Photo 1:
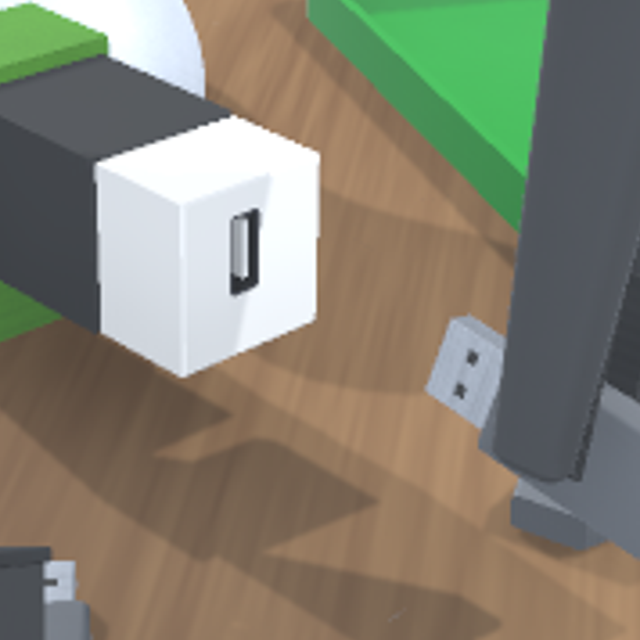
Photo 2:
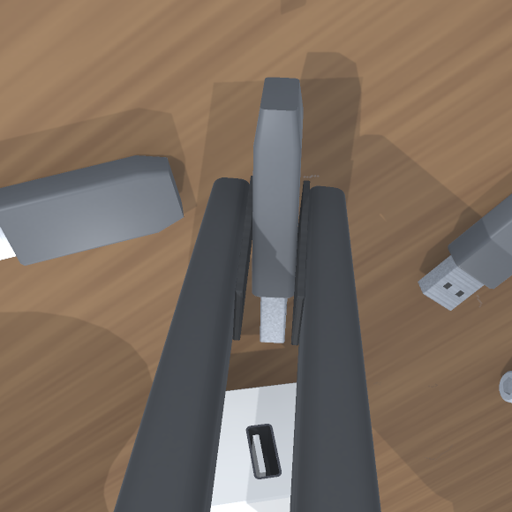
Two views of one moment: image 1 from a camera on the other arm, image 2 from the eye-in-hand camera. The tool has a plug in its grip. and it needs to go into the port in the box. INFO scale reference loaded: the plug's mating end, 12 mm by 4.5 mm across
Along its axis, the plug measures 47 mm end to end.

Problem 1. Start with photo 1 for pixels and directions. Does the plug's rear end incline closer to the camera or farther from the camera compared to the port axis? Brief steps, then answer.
If it were straight, the plug would be seen about 55° from end-on
It's seen about 60° from end-on
Its rear end leans 60 - 55 = 5° farther from the camera, so its tip points closer to the camera
Answer: Farther
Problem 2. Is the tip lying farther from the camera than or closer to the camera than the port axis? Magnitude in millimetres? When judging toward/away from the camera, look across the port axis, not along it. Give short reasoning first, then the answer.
Photo 1: tip at (446, 352), port at (244, 252)
Photo 2: tip at (273, 322), port at (263, 450)
Let g be the gap along the axis, d the offset away from photo 1's camera, and s the offset downward in photo 1
s ≈ 0.0 mm
In photo 1 it looks 31.9 mm out along the axis: 0.75 g + 0.66 d = 31.9
In photo 2 it looks -0.2 mm across the axis (right is positive): -0.93 d + 0.37 s = -0.2
Solving: g = 42.3 mm, d = 0.2 mm
Answer: Farther, 0.2 mm
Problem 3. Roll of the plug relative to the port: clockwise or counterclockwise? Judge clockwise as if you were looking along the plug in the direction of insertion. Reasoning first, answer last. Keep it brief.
Across its tip, its midline runs from (433, 389) to (460, 315)
Matched to the port, that would run from (440, 386) to (453, 317)
So it's rolled about 14° clockwise
Answer: Clockwise
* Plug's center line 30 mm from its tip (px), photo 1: (606, 460)
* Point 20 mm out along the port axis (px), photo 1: (335, 297)
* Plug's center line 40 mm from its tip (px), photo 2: (279, 132)
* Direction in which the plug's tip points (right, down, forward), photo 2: [-0.04, 0.86, 0.51]
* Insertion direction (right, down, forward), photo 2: [-0.08, 0.78, 0.63]
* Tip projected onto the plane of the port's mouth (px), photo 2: (262, 450)
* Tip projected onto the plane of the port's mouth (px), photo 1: (245, 252)
